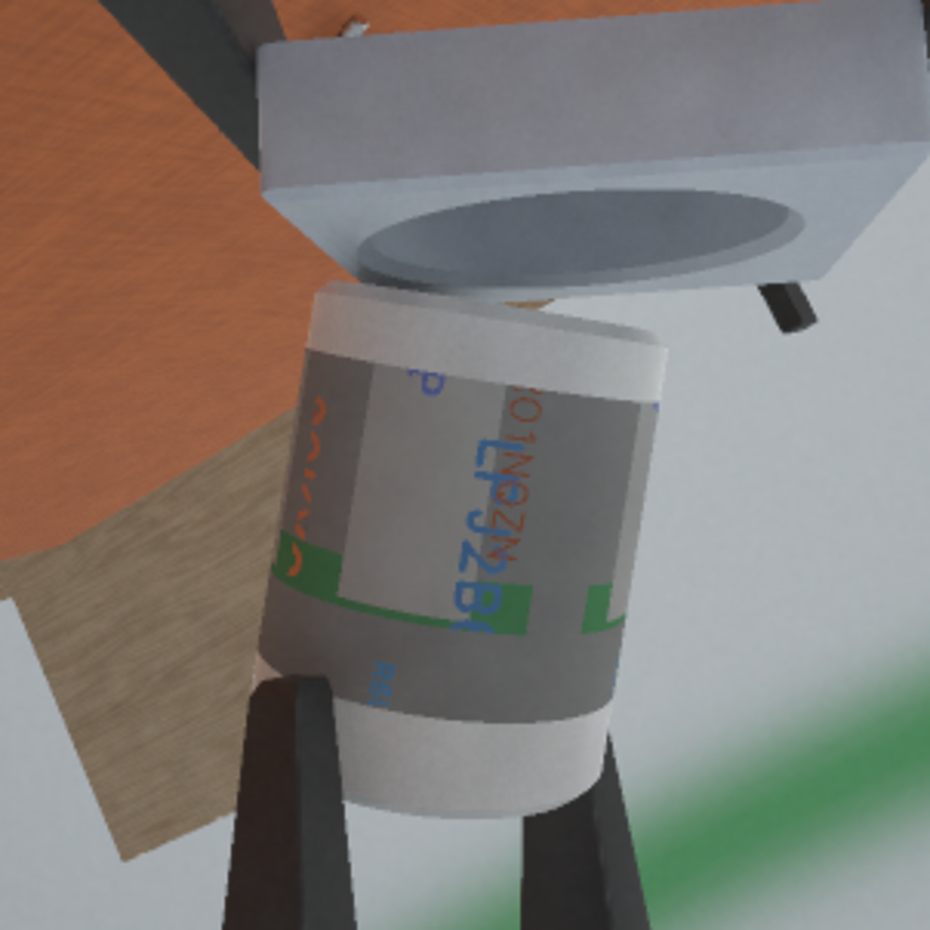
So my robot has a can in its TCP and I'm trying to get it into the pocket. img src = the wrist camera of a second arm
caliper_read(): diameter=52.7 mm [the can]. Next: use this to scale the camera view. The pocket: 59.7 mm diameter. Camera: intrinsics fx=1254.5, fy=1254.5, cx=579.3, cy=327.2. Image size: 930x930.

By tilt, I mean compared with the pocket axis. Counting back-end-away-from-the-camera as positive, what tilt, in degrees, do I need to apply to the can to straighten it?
-8.0 degrees

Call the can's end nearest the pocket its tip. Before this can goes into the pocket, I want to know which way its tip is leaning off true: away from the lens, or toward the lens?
Toward the lens

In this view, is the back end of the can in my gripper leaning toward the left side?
Yes

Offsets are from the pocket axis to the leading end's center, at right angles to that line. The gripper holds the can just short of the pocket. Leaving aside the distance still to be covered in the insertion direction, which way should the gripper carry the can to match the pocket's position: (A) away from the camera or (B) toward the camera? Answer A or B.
B

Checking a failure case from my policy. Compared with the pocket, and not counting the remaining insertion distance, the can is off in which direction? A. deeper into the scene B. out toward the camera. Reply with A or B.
A
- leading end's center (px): [495, 307]
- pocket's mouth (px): [581, 246]
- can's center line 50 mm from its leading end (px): [442, 639]
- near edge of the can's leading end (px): [482, 301]
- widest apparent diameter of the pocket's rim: 421 px
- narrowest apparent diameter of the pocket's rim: 89 px
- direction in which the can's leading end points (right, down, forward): [0.16, -0.99, 0.01]
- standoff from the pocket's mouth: 6.6 mm
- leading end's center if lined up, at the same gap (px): [584, 291]
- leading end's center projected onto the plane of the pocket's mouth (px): [492, 264]
